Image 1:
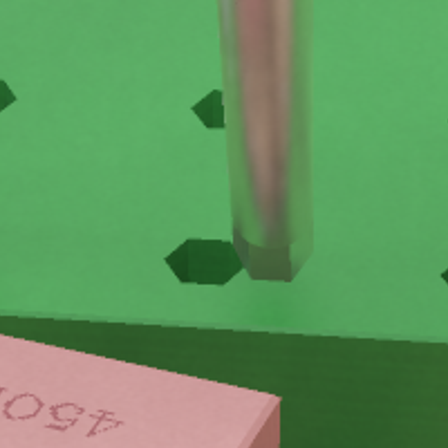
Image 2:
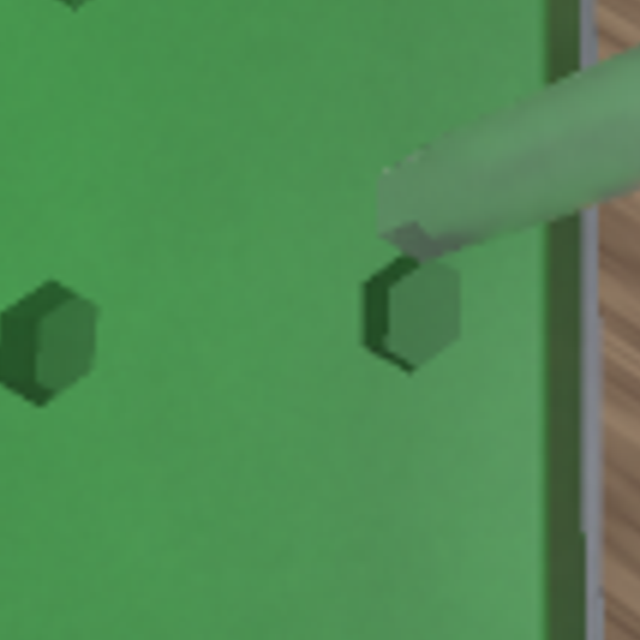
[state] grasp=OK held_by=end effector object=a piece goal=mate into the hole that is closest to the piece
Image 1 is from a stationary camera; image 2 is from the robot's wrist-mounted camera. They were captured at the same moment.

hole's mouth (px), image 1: x=205, y=261
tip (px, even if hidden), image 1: x=273, y=250
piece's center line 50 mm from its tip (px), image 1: x=265, y=18
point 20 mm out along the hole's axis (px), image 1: x=205, y=103
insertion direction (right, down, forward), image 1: [0.05, 0.81, 0.59]
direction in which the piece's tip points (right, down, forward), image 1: [0.11, 0.42, 0.90]
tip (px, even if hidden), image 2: x=420, y=204
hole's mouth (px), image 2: x=411, y=309
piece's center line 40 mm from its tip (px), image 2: x=617, y=126
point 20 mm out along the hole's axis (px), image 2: x=357, y=298
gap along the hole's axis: 0.003 m
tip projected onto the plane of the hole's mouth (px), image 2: x=427, y=207
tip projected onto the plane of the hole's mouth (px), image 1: x=273, y=271
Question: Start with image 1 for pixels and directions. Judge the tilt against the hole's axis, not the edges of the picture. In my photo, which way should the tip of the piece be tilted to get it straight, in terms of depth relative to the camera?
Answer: Toward the camera
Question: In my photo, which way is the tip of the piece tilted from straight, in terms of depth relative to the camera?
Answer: Away from the camera
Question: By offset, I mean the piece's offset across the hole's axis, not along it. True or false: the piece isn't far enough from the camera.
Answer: True
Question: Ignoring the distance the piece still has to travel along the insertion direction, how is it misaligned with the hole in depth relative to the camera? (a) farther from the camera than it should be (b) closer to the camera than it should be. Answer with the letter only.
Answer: b
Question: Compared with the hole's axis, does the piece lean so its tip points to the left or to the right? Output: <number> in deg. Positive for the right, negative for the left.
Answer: 2
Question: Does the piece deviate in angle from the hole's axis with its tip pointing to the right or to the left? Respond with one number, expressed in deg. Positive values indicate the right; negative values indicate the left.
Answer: 2
